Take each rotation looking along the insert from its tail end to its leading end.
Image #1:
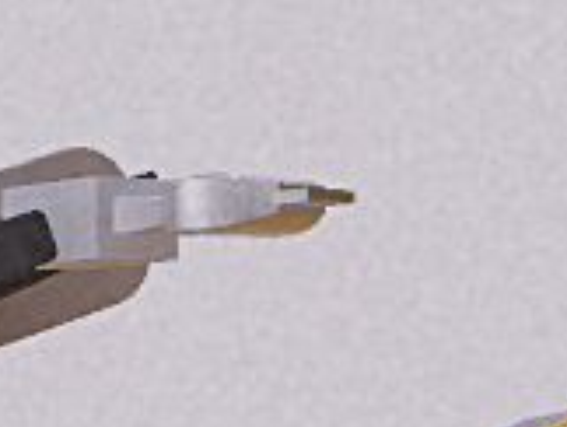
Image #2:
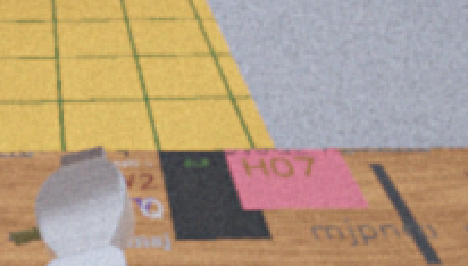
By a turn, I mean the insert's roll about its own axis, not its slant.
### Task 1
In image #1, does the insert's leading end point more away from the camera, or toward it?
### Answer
Toward
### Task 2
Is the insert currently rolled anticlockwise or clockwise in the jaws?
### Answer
Anticlockwise
